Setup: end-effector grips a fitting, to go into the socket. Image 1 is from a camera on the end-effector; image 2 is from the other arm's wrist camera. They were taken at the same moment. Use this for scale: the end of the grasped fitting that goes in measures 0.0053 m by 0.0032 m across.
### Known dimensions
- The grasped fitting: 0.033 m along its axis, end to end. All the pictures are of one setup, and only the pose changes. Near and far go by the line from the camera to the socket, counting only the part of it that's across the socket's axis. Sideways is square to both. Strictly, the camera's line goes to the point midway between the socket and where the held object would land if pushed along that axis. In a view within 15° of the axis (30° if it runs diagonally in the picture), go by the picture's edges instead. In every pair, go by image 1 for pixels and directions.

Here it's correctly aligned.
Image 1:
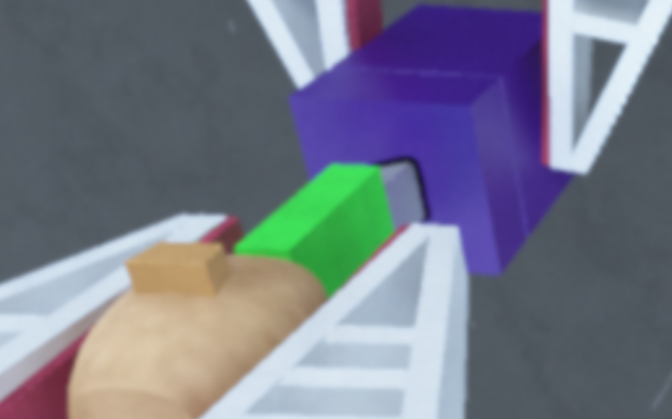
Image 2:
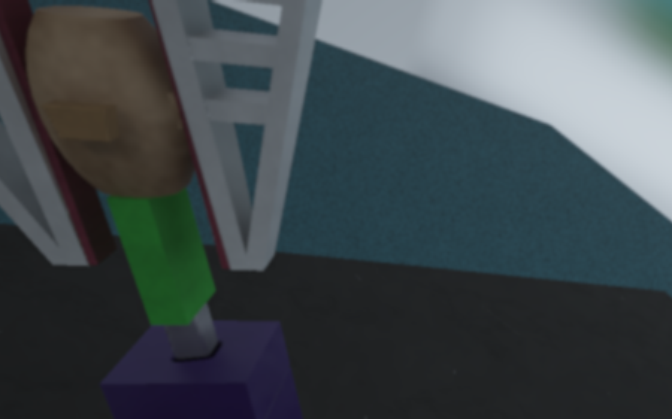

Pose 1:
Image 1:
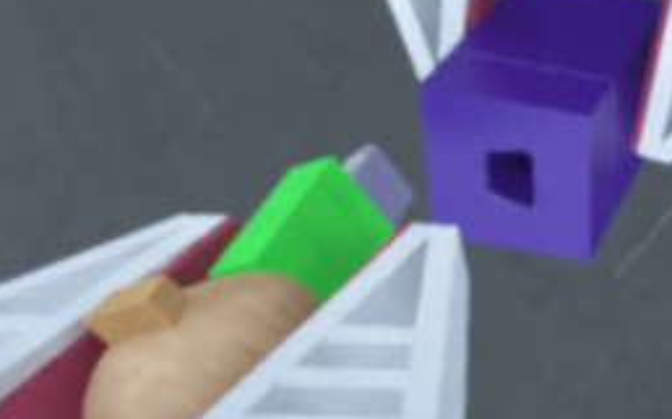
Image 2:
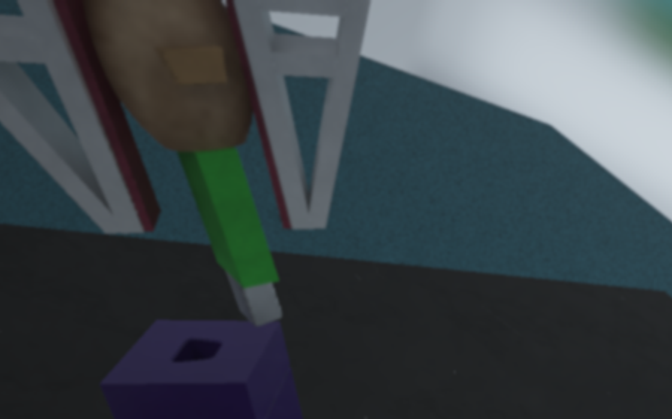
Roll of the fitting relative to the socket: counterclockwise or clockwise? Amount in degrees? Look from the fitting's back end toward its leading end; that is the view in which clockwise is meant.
counterclockwise, 30°
